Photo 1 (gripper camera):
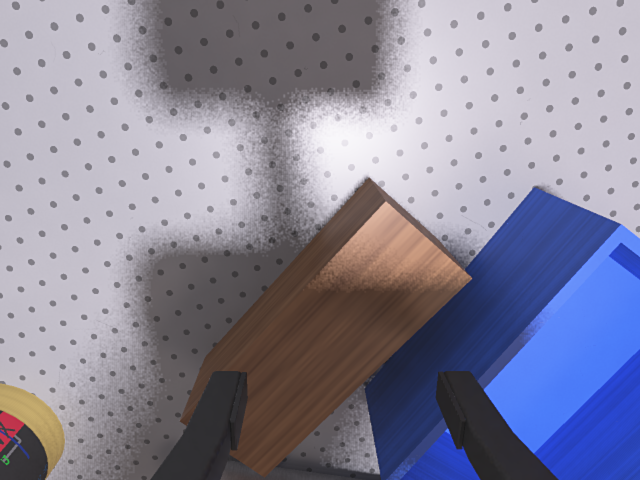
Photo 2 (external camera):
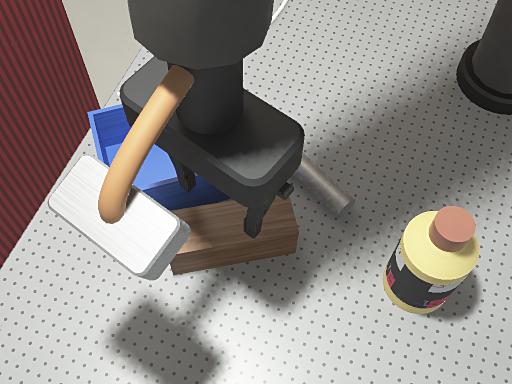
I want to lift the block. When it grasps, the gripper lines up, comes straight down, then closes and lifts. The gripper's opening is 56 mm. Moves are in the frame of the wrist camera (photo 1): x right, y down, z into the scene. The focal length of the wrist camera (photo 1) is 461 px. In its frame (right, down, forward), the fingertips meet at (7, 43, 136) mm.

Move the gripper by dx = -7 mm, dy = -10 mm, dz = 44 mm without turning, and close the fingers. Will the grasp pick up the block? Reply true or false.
false

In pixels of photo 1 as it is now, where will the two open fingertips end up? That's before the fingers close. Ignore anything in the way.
(246, 323) and (389, 324)
